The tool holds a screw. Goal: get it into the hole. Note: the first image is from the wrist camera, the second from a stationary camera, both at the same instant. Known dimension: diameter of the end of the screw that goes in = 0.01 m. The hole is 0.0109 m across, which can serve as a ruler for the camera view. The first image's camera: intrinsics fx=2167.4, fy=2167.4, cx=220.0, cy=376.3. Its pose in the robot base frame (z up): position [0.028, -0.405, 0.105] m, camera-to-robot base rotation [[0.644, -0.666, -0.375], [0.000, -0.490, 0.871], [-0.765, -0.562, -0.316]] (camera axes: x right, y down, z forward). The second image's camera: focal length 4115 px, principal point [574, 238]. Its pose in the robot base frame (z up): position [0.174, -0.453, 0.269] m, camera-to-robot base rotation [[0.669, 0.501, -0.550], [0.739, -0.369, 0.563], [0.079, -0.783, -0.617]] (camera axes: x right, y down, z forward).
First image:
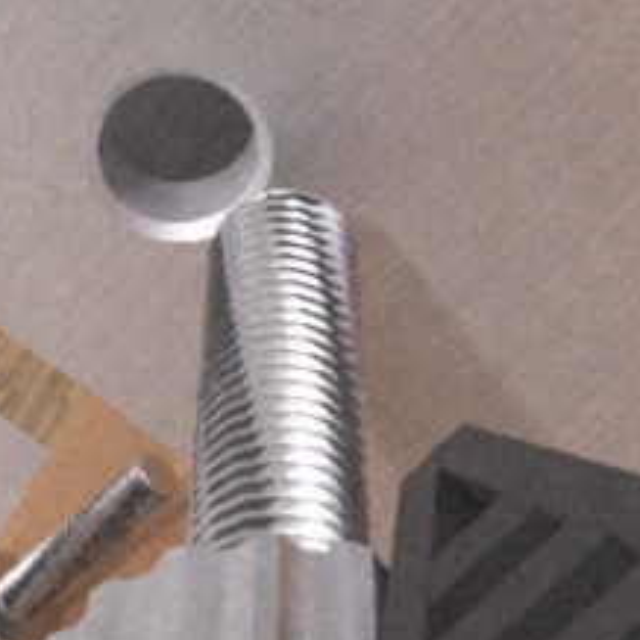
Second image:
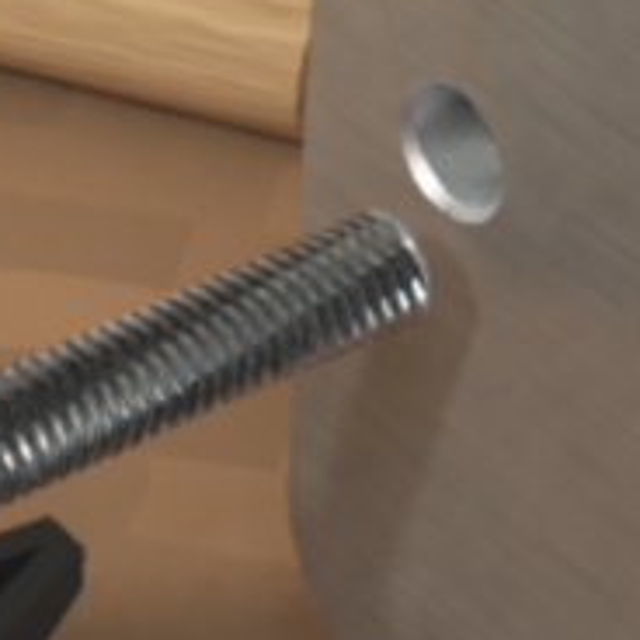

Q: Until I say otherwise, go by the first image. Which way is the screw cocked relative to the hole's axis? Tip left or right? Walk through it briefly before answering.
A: Tip at [283, 253]
30 mm back along its center line: [279, 521]
If it were straight, that would be at [297, 500]
The difference has a component of 18.4 px left
At about 18.63 px/mm, that's 18.4 / 18.63 = 1.0 mm
Its back end leans asin(1.0 / 30) = 2° that way, so its tip points right
=> right
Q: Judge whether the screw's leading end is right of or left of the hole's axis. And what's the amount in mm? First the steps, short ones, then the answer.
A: Tip at [283, 253], hole at [177, 155]
Gap along the axis ≈ 6.3 mm
Pushed straight in, it lands at [281, 212]
Its miss has a component of 103.1 px right
Scale that way ≈ 14.78 px/mm
Offset = 103.1 / 14.78 = 7.0 mm
=> 7.0 mm right
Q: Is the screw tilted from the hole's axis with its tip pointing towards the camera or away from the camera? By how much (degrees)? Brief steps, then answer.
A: Tip at [283, 253]
30 mm back along its center line: [279, 521]
If it were straight, that would be at [297, 500]
The difference has a component of 21.1 px away from the camera
At about 15.67 px/mm, that's 21.1 / 15.67 = 1.3 mm
Its back end leans asin(1.3 / 30) = 2° that way, so its tip points towards the camera
=> 2° towards
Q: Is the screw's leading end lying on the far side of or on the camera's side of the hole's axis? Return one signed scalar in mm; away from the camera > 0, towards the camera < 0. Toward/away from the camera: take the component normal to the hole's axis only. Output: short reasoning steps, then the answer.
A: The first image: tip at [283, 253], hole at [177, 155]
The second image: tip at [395, 265], hole at [449, 150]
Let g be the gap along the axis, d the offset away from the first image's camera, and s the offset to the right in the first image
s ≈ 7.0 mm
In the first image it looks 6.0 mm out along the axis: 0.4 g + 0.91 d - 0.05 s = 6.0
In the second image it looks 8.0 mm out along the axis: 0.84 g + 0.55 d + 0.05 s = 8.0
Solving: g = 6.4 mm, d = 4.2 mm
=> +4.2
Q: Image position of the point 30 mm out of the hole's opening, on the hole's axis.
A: [168, 374]
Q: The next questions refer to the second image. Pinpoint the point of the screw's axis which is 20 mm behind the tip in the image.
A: [190, 354]
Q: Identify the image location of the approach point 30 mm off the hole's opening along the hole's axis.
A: [152, 290]
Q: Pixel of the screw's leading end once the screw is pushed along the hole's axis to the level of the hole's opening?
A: [454, 236]
